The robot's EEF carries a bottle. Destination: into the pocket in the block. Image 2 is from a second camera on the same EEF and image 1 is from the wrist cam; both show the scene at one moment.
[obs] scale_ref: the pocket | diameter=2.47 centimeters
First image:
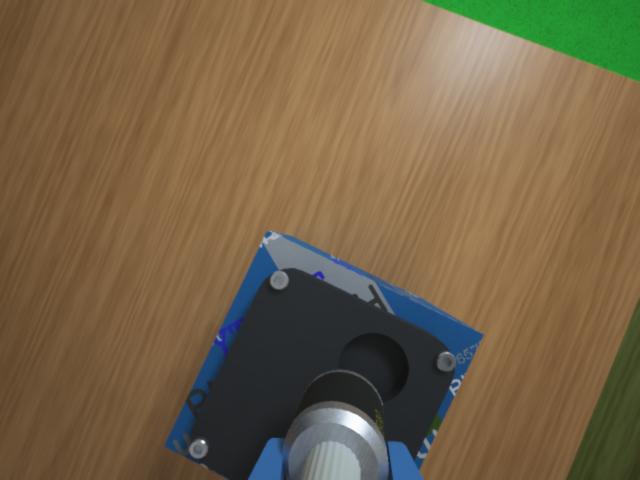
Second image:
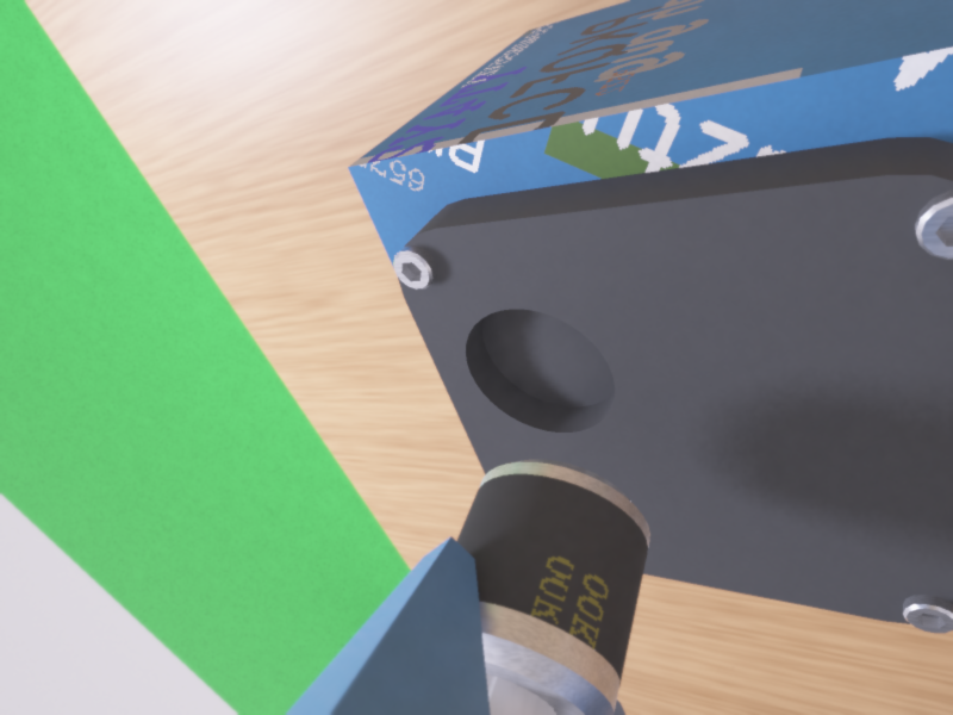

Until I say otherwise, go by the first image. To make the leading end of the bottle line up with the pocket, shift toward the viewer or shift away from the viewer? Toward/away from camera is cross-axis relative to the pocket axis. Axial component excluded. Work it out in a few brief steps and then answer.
The first image: leading end at [342, 407], pocket at [373, 368]
The second image: leading end at [565, 503], pocket at [536, 374]
Let g be the gap along the axis, d the offset away from the first image's camera, and s the offset to the right in the first image
s ≈ -11.9 mm
In the first image it looks 7.2 mm out along the axis: 0.38 g + 0.92 d + 0.12 s = 7.2
In the second image it looks 13.2 mm out along the axis: 0.73 g - 0.66 d - 0.17 s = 13.2
Solving: g = 17.3 mm, d = 2.2 mm
Answer: toward
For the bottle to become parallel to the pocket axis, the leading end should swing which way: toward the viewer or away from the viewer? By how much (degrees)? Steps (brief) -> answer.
Leading end at [342, 407]
20 mm back along its center line: [335, 451]
If it were straight, that would be at [346, 452]
The difference has a component of 2.5 px toward the viewer
At about 4.43 px/mm, that's 2.5 / 4.43 = 0.6 mm
Its rear end leans asin(0.6 / 20) = 2° that way, so its leading end points away from the viewer
Answer: toward, 2°
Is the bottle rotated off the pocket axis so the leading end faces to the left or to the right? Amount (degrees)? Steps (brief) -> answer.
Leading end at [342, 407]
20 mm back along its center line: [335, 451]
If it were straight, that would be at [346, 452]
The difference has a component of 10.5 px to the left
At about 4.35 px/mm, that's 10.5 / 4.35 = 2.4 mm
Its rear end leans asin(2.4 / 20) = 7° that way, so its leading end points to the right
Answer: right, 7°
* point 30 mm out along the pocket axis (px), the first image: [389, 415]
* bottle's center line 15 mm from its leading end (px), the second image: [533, 606]
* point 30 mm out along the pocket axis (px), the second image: [447, 528]
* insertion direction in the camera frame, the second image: [0.43, -0.62, 0.66]
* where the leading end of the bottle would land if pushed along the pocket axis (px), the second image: [603, 417]
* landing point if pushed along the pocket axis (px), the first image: [340, 381]
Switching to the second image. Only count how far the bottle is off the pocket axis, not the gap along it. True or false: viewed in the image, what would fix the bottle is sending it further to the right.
False
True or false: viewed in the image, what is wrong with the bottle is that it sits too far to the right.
True
